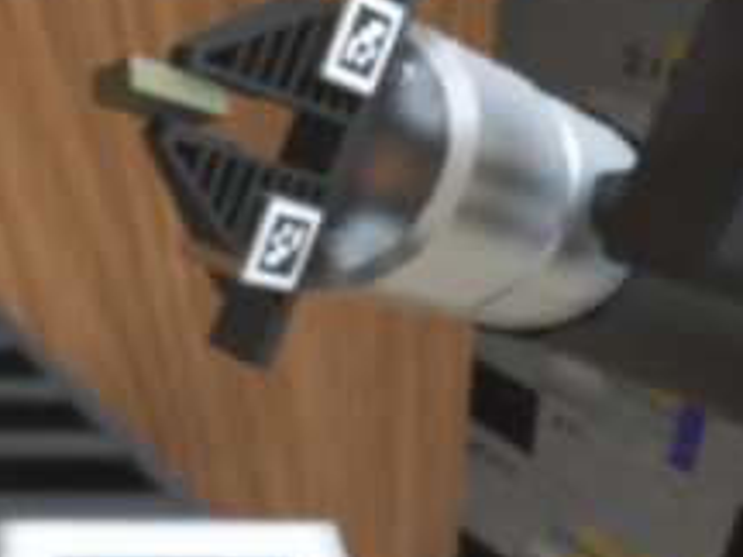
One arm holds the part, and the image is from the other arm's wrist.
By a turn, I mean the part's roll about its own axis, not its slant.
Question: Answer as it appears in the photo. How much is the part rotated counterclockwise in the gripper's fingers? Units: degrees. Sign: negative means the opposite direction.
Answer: 30

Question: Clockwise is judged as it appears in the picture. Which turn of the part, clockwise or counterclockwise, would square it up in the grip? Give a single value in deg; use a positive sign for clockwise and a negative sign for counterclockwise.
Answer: 30

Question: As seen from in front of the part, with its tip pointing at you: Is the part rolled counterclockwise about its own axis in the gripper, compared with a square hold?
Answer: Yes
